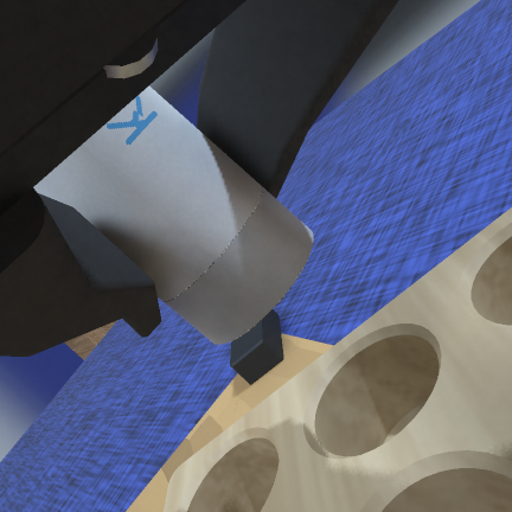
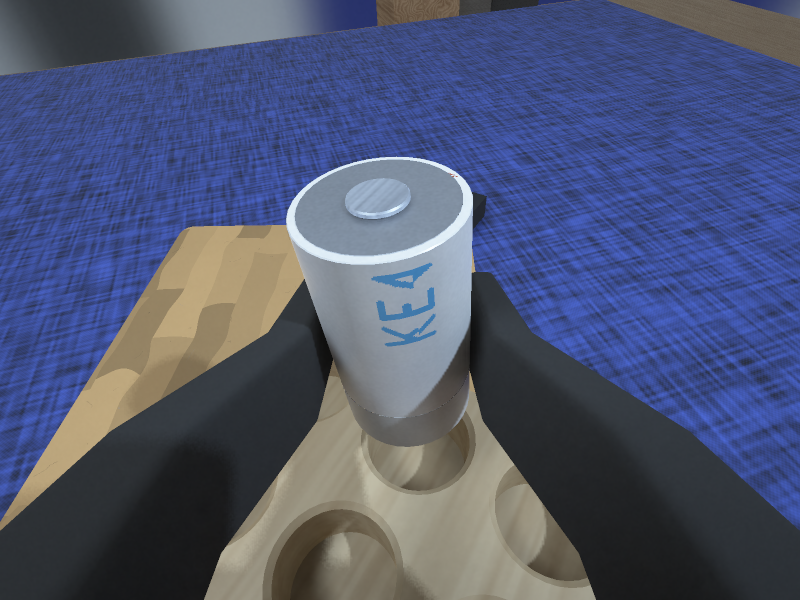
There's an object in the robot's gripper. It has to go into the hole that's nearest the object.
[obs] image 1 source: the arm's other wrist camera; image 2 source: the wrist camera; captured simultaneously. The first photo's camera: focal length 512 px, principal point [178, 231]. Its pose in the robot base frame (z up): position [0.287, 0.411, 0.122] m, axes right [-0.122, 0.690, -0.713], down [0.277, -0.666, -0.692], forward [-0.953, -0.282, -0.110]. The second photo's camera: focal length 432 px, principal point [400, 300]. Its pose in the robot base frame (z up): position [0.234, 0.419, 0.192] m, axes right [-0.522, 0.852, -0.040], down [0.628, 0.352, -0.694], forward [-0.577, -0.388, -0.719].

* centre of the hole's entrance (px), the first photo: [366, 386]
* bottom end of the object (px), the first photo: [260, 285]
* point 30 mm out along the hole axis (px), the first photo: [280, 302]
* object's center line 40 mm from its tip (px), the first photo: [122, 166]
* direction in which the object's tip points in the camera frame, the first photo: [0.75, 0.64, 0.12]
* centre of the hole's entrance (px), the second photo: [418, 435]
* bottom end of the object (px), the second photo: [408, 390]
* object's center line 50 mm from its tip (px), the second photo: [386, 249]
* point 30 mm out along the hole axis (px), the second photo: [417, 389]
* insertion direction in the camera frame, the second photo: [0.04, 0.69, 0.72]
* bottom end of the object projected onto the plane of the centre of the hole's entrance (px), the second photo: [411, 451]
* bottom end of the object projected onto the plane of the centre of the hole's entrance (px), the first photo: [375, 398]
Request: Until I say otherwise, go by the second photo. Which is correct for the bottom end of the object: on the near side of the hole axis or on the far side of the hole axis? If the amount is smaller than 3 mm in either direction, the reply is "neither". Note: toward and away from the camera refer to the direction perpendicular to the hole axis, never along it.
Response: near side
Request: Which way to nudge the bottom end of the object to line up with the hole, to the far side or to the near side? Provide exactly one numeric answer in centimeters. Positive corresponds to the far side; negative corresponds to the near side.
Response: 0.58
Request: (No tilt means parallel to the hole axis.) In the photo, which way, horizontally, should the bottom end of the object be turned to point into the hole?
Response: Left
